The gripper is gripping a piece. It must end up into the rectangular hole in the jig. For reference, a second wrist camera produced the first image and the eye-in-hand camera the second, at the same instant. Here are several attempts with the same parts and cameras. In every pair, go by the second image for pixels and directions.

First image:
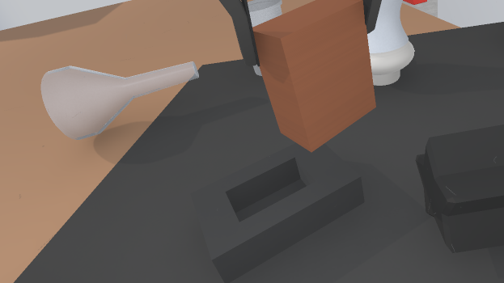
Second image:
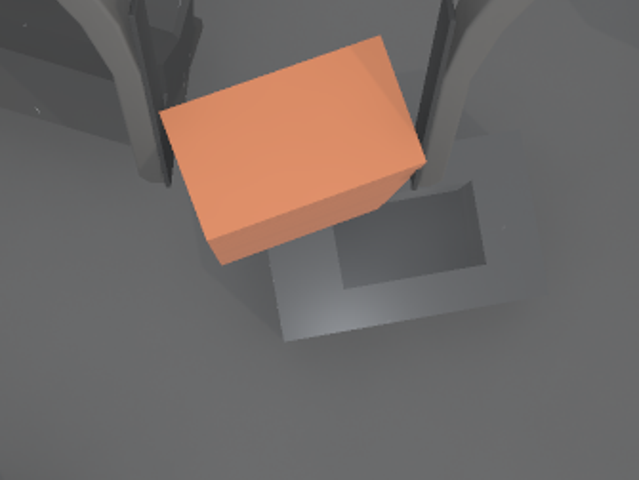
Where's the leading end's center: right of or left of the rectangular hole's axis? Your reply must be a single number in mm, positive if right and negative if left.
-24
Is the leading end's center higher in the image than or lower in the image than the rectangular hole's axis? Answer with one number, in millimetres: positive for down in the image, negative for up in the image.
-4
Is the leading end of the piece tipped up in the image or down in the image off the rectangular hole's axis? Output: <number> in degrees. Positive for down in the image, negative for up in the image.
0
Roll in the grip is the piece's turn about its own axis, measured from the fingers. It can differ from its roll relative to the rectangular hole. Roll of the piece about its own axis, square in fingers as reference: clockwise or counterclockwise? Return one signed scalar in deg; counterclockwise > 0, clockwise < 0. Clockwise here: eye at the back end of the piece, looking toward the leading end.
21
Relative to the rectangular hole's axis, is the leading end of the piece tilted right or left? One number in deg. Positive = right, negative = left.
-2
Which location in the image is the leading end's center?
[283, 191]
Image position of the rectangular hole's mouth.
[407, 234]

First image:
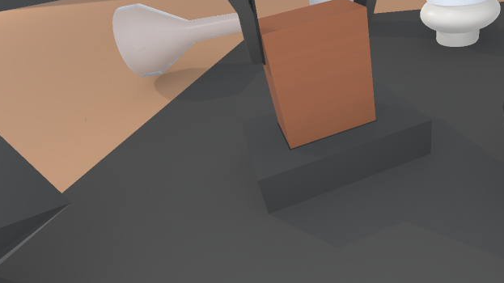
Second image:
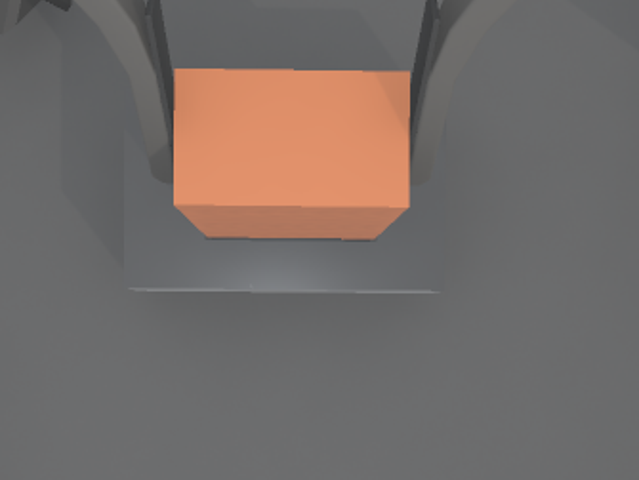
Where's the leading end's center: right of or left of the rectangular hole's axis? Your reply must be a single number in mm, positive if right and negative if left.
0
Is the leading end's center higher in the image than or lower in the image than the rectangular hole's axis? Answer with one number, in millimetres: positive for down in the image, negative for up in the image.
0
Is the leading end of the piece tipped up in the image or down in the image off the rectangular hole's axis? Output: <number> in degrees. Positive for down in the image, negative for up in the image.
0
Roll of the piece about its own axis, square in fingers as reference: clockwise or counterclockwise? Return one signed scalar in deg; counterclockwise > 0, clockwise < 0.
0
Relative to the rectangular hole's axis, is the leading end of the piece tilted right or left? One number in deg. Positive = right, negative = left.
0
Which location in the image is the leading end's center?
[291, 189]
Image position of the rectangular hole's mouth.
[291, 189]
